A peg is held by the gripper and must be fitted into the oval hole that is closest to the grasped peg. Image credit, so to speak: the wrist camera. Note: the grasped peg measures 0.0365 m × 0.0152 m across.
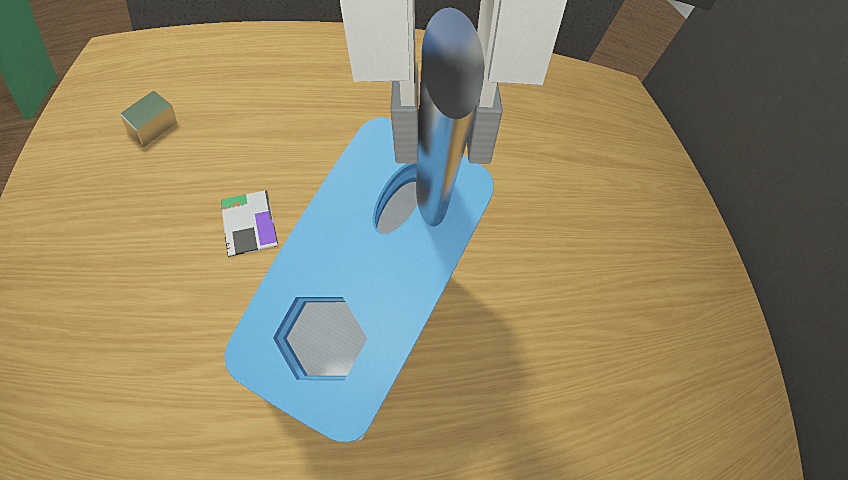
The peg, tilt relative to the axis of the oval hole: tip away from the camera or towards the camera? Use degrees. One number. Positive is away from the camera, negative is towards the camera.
1.1
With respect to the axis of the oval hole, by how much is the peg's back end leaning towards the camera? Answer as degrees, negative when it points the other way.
1.1
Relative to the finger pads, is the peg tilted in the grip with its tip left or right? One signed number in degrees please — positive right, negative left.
-1.8
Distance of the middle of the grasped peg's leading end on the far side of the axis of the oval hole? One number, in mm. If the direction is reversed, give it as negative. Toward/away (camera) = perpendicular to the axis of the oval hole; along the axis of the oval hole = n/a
6.4
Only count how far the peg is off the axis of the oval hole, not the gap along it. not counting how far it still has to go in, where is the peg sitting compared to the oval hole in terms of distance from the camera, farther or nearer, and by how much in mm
farther, 6.4 mm
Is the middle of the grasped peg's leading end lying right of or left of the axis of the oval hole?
right
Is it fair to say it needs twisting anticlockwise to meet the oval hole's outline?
No
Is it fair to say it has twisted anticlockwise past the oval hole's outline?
Yes
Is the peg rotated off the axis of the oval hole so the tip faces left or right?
right
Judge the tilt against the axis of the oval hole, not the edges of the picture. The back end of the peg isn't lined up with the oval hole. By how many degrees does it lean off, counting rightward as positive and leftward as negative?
-2.8°
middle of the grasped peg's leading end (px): (433, 186)
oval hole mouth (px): (401, 196)
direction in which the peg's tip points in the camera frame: [-0.03, 0.23, 0.97]
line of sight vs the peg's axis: 21.7°
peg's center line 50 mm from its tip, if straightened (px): (449, 130)
